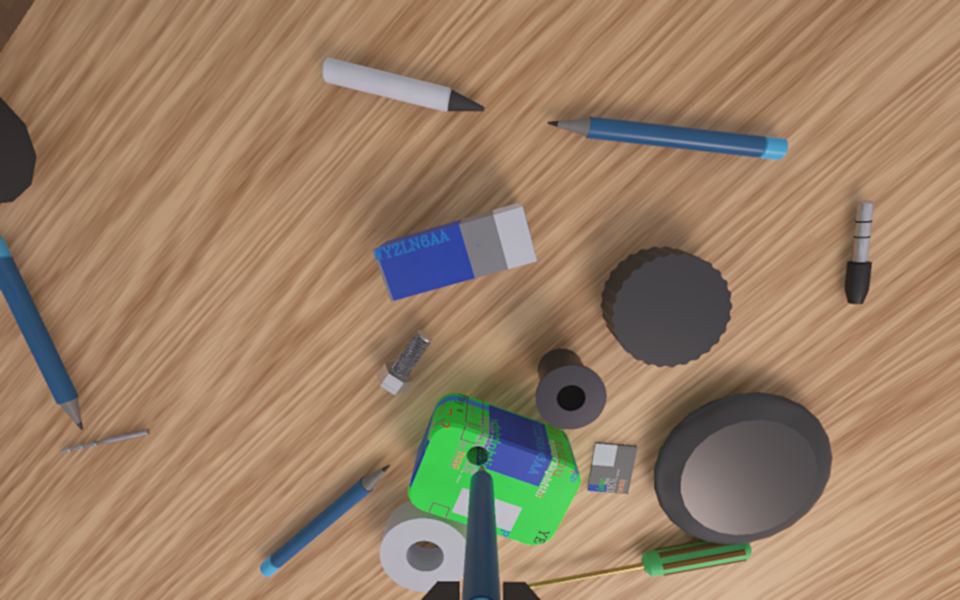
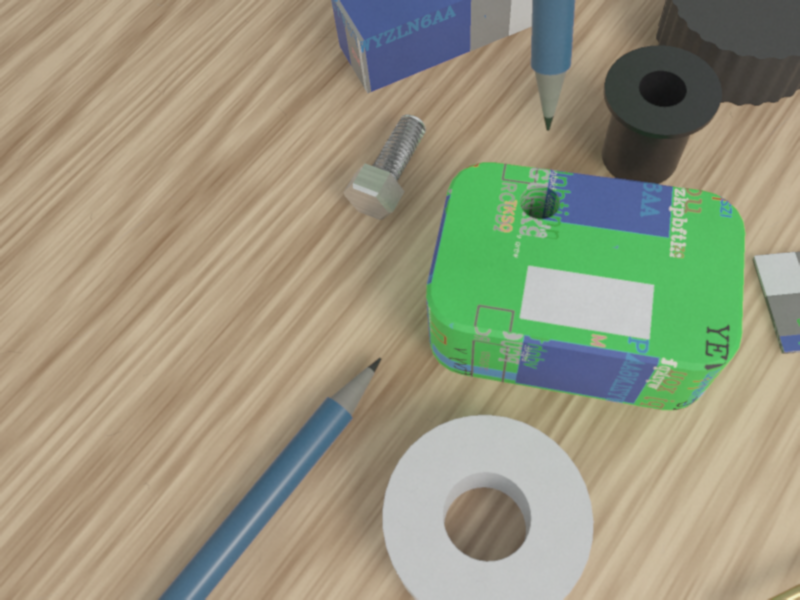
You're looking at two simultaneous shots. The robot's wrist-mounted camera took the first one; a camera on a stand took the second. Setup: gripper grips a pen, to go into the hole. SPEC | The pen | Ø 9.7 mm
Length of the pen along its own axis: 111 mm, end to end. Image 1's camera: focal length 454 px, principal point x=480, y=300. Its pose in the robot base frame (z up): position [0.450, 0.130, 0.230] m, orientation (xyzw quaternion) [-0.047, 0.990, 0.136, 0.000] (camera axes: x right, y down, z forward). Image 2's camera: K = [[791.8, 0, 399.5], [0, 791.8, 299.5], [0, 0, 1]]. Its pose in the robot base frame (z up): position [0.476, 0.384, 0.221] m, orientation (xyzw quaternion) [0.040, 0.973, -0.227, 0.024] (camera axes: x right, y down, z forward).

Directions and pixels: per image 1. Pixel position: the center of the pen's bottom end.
x=481, y=466
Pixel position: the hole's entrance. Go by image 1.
x=477, y=455
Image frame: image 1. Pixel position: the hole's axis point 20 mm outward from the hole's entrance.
x=476, y=482
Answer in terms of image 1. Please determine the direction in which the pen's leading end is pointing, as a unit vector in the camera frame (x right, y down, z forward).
[0.01, 0.02, 1.00]
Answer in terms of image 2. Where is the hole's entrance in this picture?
x=539, y=202
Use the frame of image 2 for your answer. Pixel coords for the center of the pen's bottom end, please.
x=548, y=129
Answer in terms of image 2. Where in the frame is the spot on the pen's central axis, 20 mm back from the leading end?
x=551, y=60
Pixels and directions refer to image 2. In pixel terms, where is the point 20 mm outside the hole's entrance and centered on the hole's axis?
x=547, y=159
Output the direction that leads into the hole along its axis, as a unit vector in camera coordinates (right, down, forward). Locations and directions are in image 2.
[0.06, 0.44, 0.90]
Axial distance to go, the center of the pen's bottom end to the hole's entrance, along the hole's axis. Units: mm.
20.5 mm
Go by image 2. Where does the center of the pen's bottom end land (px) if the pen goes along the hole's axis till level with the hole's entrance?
x=540, y=175
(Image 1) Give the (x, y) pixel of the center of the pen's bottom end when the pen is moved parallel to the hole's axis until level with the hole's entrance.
x=482, y=440
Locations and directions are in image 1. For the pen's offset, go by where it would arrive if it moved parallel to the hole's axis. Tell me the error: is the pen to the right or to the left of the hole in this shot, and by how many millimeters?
To the right, 2.1 millimeters
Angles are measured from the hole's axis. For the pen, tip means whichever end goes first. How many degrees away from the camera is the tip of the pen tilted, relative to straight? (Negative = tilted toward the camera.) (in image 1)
16.8°
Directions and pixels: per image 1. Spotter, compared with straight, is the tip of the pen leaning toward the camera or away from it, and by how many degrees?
Away from the camera, 16.8°
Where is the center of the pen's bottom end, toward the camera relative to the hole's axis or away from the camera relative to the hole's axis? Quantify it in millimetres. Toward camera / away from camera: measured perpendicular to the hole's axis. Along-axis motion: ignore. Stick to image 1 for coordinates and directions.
8.7 mm toward
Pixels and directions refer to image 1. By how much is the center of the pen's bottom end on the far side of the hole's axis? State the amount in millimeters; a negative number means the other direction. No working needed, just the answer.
-8.7
